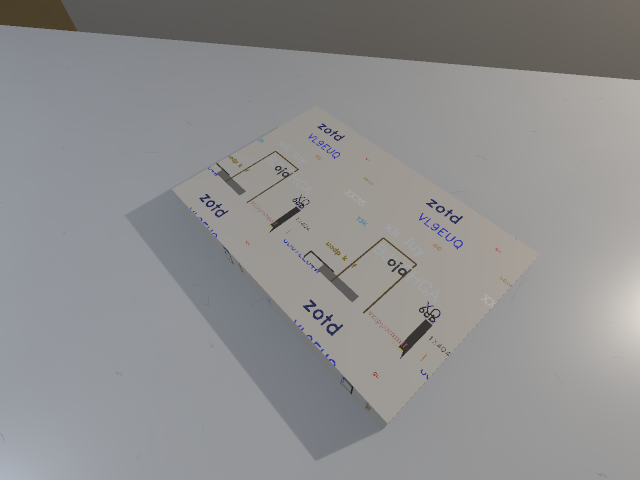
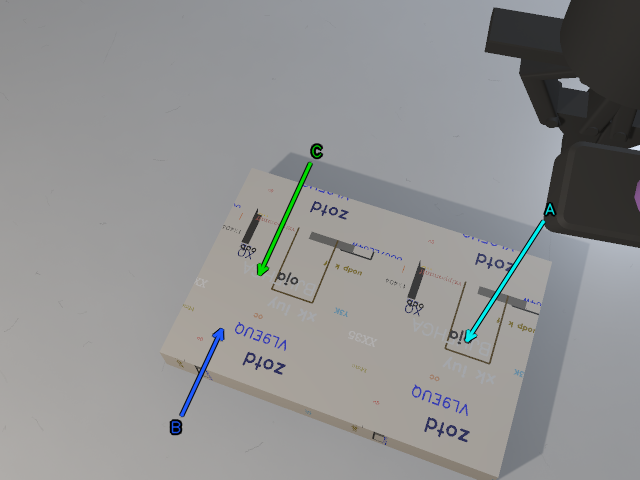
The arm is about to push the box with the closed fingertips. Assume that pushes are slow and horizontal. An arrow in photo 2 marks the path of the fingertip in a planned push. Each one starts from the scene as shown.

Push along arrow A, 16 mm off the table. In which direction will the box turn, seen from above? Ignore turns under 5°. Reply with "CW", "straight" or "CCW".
CW

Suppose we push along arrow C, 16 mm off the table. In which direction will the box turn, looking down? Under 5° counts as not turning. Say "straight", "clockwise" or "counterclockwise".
counterclockwise
